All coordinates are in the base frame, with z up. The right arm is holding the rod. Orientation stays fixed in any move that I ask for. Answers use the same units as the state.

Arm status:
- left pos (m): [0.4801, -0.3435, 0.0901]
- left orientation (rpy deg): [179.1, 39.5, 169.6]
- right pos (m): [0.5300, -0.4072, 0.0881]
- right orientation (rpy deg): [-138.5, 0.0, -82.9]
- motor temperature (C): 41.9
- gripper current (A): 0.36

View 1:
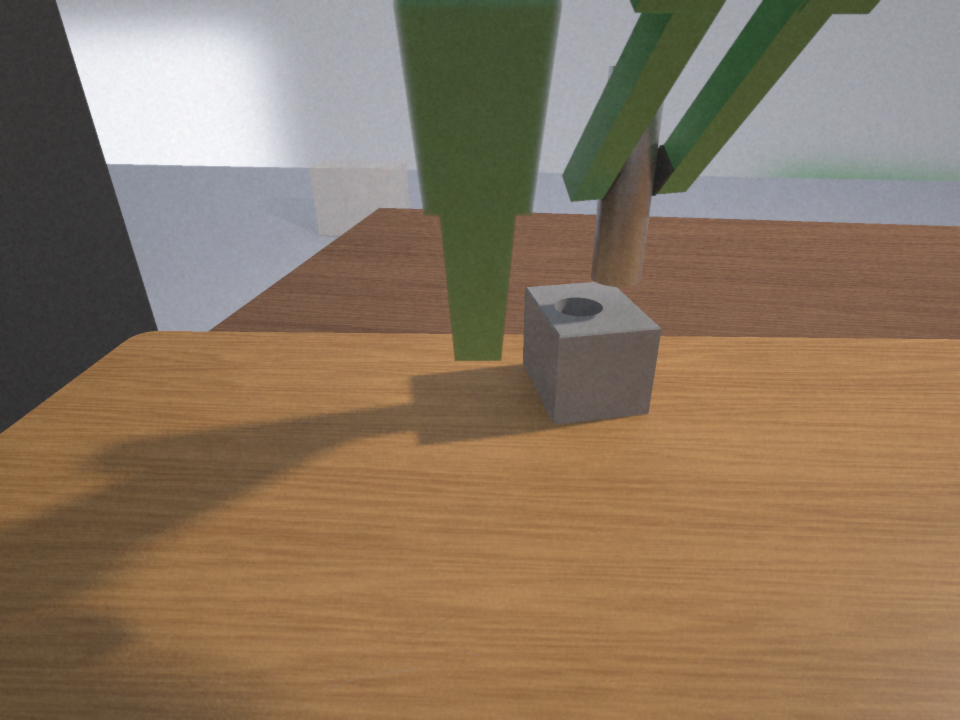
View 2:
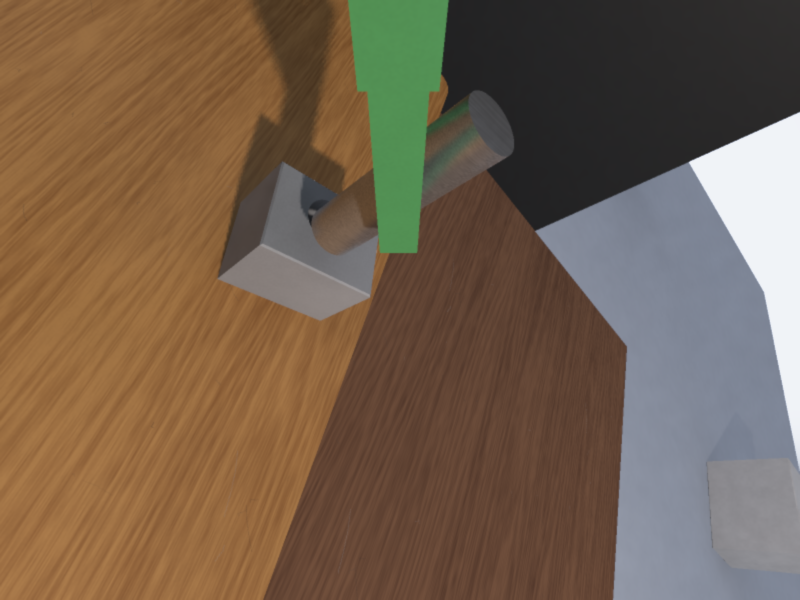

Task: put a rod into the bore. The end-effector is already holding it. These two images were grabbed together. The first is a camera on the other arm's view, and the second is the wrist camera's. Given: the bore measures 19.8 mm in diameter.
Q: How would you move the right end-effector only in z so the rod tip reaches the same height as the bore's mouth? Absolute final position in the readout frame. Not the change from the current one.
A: [0.5300, -0.4072, 0.0753]
